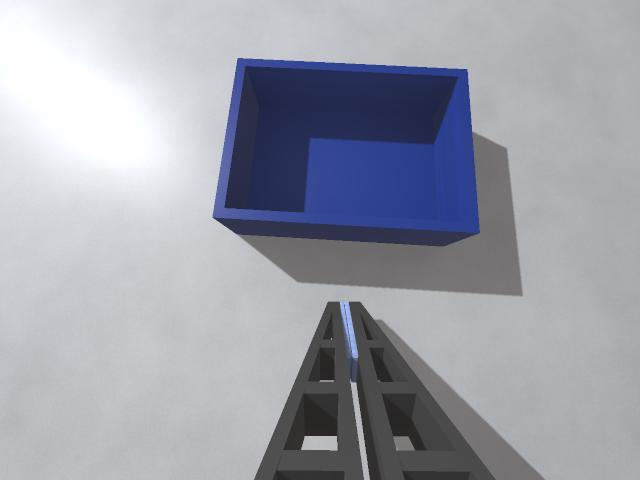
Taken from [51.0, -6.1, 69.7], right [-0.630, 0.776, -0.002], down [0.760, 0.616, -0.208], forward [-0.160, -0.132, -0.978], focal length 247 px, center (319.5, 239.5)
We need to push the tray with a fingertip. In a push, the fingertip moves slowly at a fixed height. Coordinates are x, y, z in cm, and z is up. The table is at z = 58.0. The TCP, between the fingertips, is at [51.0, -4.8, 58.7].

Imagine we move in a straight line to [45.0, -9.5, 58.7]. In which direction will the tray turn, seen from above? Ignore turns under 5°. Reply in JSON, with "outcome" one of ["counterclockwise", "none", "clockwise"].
{"outcome": "none"}
